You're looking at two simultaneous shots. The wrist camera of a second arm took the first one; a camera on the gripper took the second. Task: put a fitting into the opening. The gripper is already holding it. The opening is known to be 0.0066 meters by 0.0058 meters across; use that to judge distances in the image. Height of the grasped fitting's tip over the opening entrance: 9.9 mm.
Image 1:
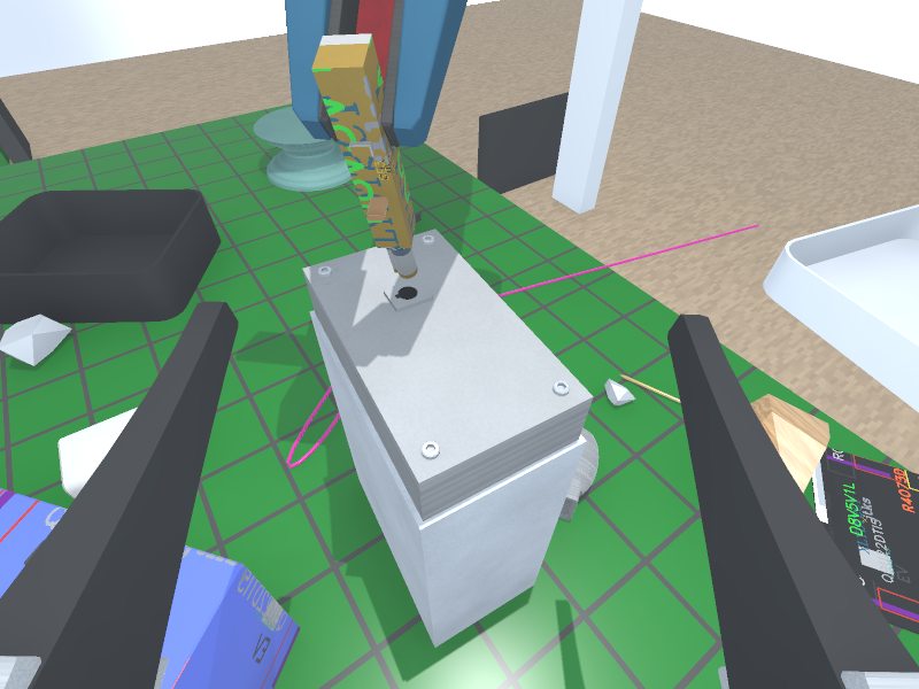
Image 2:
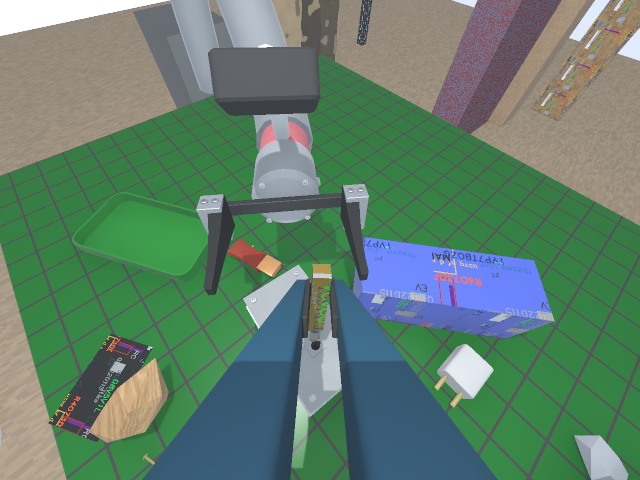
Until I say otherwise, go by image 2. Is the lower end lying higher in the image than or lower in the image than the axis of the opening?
higher
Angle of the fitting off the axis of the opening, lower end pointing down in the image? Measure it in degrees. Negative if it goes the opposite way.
17
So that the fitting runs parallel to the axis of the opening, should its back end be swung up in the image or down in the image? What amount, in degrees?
down, 17 degrees
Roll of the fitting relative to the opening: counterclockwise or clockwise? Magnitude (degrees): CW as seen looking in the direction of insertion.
clockwise, 34 degrees
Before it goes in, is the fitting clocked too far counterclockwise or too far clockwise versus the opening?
clockwise
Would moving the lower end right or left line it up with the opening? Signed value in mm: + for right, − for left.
1
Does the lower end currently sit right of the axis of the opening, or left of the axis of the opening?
left
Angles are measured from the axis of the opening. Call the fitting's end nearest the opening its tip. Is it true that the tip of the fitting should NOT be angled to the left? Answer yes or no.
yes
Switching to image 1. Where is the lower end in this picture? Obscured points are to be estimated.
(408, 270)
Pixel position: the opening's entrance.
(407, 292)
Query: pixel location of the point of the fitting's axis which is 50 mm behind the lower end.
(357, 103)
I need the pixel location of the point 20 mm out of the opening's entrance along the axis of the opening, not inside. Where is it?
(402, 233)
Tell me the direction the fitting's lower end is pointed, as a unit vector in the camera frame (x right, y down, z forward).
[0.08, 0.46, 0.89]
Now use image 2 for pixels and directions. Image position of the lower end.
(313, 337)
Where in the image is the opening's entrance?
(315, 345)
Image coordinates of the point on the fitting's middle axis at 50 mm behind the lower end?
(320, 284)
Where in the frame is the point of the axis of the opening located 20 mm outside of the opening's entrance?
(315, 338)
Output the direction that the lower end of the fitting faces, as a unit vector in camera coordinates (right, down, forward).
[-0.08, 0.76, 0.65]
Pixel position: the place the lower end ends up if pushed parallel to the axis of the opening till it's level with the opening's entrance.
(313, 341)
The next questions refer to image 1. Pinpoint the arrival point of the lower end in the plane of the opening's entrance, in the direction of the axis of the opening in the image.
(410, 298)
